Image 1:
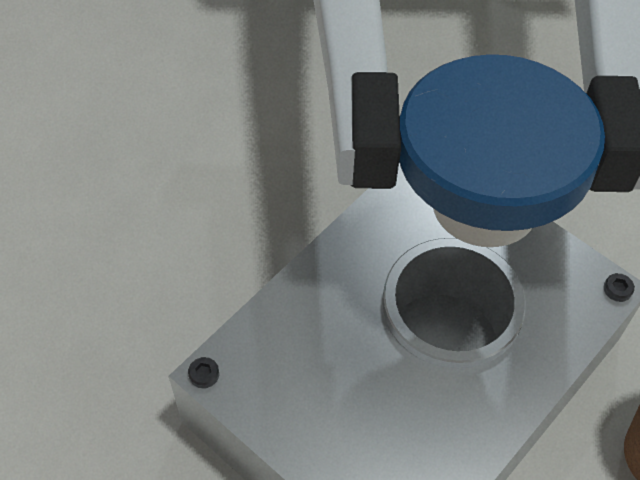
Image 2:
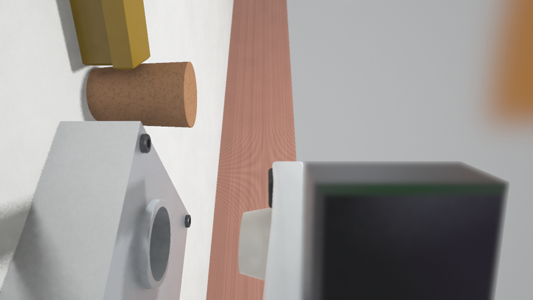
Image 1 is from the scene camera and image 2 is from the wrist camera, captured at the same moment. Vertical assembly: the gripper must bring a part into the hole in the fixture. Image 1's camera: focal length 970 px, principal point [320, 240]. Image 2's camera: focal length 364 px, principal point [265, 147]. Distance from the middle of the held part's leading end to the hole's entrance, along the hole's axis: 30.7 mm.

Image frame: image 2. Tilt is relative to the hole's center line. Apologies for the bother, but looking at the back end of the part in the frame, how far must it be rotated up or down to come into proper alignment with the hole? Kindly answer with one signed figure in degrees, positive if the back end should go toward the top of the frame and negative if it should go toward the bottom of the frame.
+2.7°
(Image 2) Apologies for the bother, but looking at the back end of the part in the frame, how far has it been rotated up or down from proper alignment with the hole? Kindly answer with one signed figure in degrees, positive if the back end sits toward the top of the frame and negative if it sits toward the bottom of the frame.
-2.7°
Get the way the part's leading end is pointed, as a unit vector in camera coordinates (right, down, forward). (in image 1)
[0.01, 0.58, 0.81]
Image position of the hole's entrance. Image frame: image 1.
[454, 297]
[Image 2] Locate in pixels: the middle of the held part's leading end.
[242, 242]
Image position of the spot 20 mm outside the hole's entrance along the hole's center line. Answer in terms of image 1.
[467, 250]
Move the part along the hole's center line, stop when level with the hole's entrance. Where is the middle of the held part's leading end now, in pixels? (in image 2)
[157, 242]
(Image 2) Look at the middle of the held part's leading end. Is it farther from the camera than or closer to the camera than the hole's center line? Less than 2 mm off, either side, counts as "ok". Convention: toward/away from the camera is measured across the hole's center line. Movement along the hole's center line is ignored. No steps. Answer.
closer
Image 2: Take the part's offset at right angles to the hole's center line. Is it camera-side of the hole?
Yes.
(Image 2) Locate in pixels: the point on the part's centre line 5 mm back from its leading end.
[256, 243]
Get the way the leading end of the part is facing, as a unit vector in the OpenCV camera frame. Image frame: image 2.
[-1.00, -0.03, 0.05]
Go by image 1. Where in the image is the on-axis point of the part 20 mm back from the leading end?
[498, 138]
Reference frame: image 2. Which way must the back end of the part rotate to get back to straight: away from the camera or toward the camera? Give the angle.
Away from the camera, 2.5°
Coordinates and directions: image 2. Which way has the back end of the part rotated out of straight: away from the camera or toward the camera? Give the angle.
Toward the camera, 2.5°
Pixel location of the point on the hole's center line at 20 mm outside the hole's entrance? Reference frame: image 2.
[214, 243]
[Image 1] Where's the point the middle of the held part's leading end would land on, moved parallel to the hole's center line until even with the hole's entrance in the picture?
[463, 280]
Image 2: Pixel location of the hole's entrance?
[161, 243]
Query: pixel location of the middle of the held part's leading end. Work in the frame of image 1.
[485, 204]
